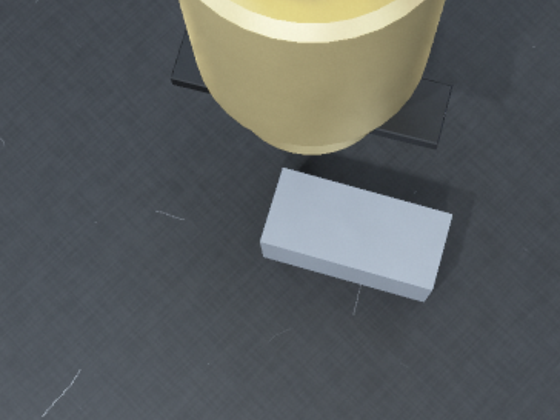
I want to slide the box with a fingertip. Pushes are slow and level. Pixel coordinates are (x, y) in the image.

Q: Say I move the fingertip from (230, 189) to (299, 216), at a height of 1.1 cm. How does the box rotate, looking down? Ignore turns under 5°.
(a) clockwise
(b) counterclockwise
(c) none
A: c
